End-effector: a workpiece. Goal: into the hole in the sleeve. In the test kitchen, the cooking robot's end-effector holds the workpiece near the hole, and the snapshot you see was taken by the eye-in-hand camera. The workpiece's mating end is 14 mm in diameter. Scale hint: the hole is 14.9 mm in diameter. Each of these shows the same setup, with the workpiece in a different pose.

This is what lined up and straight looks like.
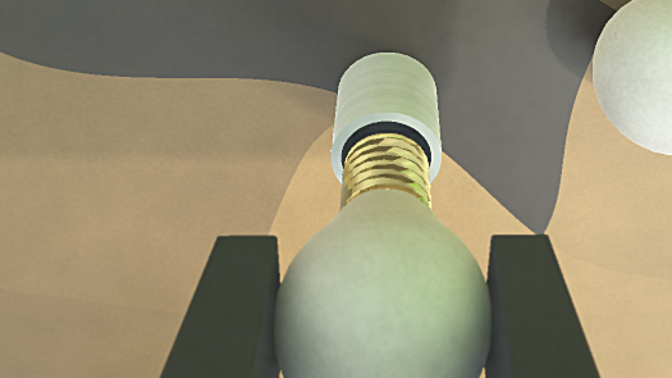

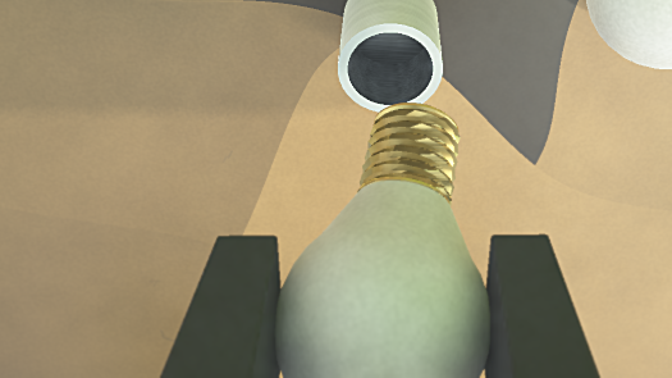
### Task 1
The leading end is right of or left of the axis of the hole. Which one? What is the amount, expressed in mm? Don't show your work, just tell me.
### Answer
4.1 mm right
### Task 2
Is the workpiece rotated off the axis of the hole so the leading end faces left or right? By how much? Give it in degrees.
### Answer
10° right
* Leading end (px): (416, 127)

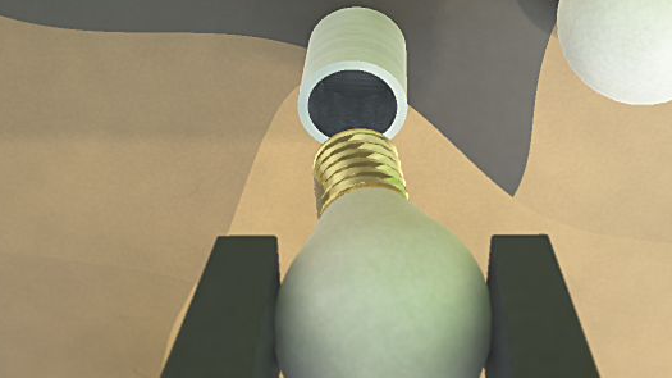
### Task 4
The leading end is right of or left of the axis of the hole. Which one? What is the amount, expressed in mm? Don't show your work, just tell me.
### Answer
1.0 mm right
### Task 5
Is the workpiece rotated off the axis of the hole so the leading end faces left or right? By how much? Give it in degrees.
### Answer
10° left
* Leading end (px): (354, 160)

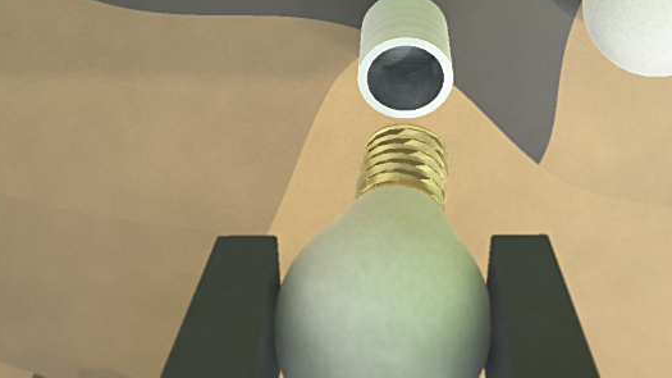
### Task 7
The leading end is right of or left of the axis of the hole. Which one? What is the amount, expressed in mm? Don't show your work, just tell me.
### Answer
0.1 mm left
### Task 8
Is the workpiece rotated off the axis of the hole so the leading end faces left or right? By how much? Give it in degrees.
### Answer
6° right
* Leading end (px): (406, 153)

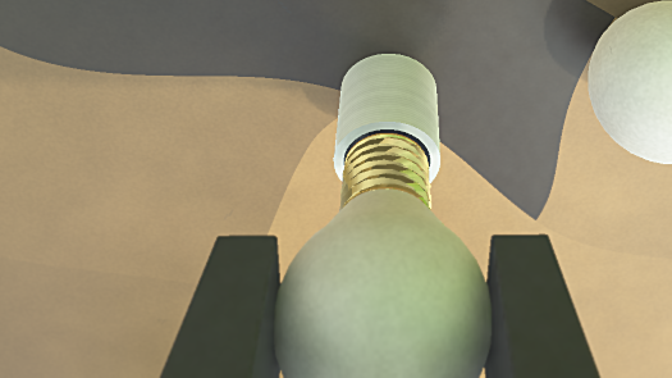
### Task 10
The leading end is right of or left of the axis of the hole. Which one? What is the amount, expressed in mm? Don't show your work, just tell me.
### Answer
0.1 mm left
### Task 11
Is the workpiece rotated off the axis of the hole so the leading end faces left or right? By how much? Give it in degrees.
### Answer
0°
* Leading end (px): (386, 165)

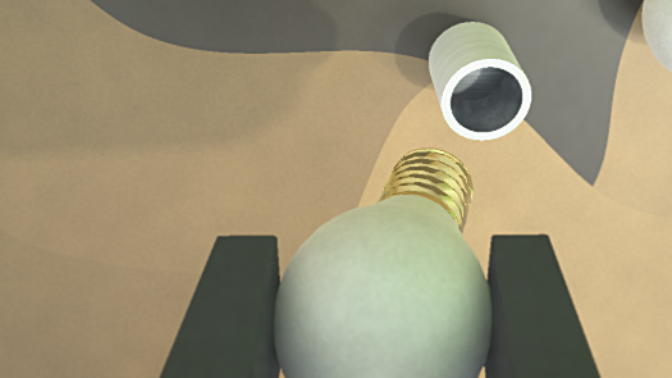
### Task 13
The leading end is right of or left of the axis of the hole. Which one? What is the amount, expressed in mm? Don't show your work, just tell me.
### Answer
14.0 mm left
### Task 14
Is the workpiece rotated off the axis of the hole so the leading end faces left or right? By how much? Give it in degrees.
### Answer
19° right
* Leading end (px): (432, 182)

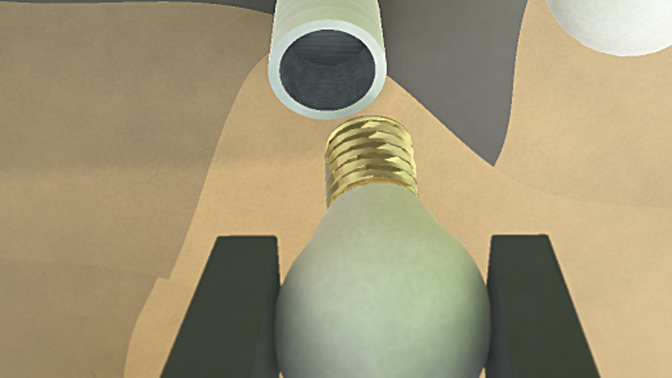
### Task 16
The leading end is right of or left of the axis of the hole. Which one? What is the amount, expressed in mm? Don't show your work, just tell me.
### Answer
5.8 mm right
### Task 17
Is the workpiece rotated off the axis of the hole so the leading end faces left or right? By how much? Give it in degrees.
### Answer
1° left
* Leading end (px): (368, 143)
